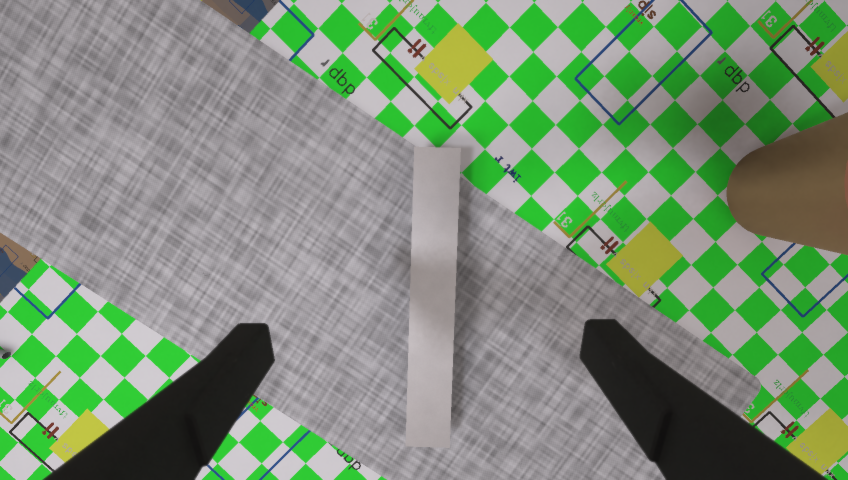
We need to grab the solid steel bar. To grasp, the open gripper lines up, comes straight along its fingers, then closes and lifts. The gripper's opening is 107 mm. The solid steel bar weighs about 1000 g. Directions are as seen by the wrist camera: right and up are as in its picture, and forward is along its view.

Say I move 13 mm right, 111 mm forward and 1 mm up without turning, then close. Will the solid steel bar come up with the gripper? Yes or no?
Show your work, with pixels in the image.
Open fingertips: (365, 291) and (522, 289)
Their height above the table: 8 mm
Way in: clear.
The fingers overlap it by 18 mm from their tips.
Width at the pads: 28 mm
Once gripped, the pads press on it head-on.
Weight: about 1000 g
Center of mass: (432, 296)
The pads can hold that.
Answer: Yes

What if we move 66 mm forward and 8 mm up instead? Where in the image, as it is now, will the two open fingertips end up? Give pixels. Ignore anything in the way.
(327, 291) and (523, 289)

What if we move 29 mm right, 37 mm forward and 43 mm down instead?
(373, 411) and (606, 408)
